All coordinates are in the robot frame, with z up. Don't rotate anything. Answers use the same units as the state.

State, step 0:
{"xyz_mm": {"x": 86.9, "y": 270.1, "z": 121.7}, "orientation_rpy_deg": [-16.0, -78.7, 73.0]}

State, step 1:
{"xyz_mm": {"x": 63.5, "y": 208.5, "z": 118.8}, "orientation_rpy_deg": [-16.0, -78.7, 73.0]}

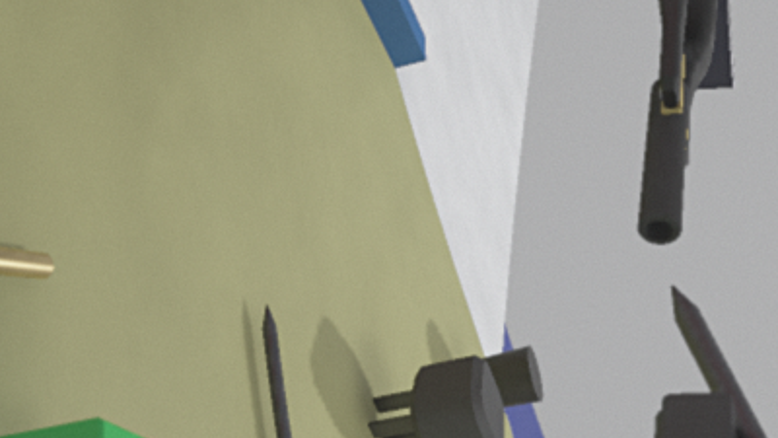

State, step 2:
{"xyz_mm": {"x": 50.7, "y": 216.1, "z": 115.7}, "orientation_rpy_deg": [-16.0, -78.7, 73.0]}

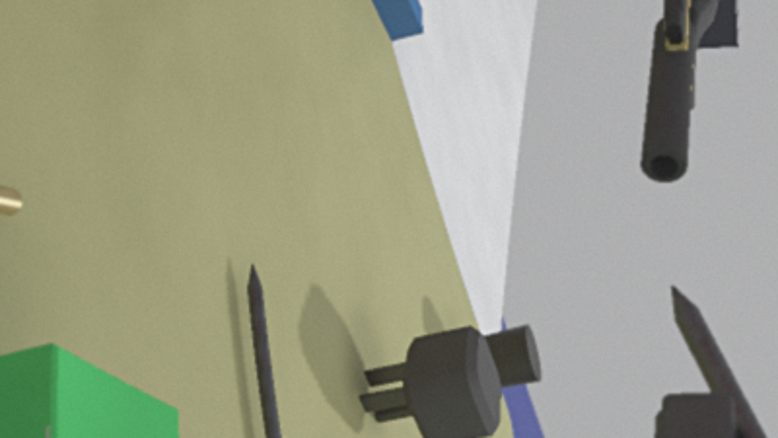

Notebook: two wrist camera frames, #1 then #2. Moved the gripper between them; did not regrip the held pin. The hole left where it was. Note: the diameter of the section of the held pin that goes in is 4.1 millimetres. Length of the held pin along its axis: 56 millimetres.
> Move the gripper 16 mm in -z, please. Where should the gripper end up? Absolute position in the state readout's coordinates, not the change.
{"x": 50.7, "y": 216.1, "z": 99.7}
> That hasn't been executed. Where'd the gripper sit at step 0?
{"x": 86.9, "y": 270.1, "z": 121.7}
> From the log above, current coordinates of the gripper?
{"x": 50.7, "y": 216.1, "z": 115.7}
